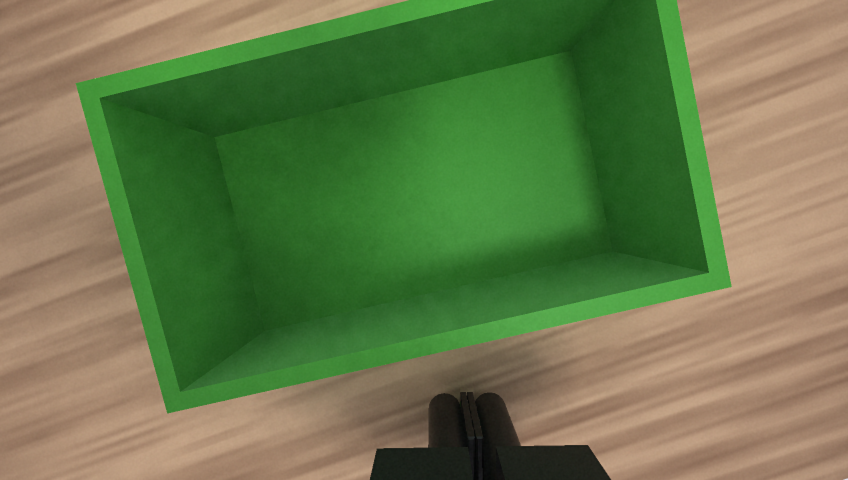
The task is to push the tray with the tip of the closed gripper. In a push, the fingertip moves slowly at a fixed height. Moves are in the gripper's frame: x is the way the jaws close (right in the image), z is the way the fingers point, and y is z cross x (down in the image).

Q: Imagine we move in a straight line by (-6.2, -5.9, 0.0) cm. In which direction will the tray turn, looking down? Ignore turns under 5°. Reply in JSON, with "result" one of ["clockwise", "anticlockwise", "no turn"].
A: {"result": "clockwise"}

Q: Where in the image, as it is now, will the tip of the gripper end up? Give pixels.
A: (267, 242)

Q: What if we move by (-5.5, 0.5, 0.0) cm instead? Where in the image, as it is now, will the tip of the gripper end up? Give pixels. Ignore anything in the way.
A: (296, 439)
